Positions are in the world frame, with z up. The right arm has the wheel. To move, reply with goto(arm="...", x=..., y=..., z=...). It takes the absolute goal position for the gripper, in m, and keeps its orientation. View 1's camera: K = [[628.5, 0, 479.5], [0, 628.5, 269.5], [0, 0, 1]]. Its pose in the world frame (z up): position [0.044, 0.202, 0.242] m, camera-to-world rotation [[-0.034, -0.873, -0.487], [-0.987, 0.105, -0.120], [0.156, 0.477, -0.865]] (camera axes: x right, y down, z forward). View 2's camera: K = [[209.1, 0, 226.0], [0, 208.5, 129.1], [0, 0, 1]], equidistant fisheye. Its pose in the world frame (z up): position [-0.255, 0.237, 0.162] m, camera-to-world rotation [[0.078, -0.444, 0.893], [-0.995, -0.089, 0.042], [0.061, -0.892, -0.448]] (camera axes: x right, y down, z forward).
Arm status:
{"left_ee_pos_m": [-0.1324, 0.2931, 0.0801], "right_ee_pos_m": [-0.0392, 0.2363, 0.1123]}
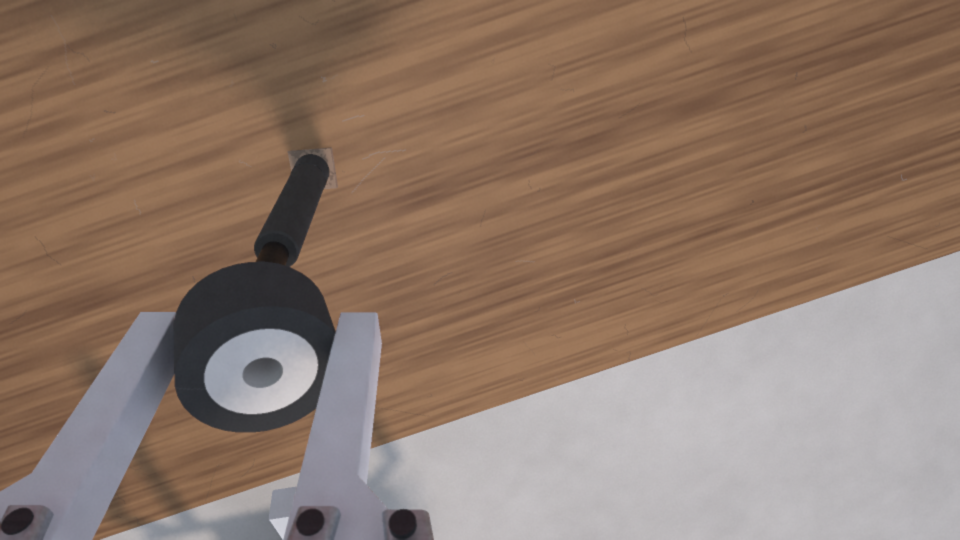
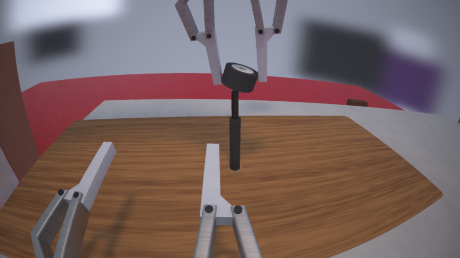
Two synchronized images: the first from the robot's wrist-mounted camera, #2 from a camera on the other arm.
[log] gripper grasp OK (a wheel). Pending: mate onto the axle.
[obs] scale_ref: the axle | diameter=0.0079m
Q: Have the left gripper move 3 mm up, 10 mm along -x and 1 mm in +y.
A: goto(arm="left", x=-0.1424, y=0.2941, z=0.0831)
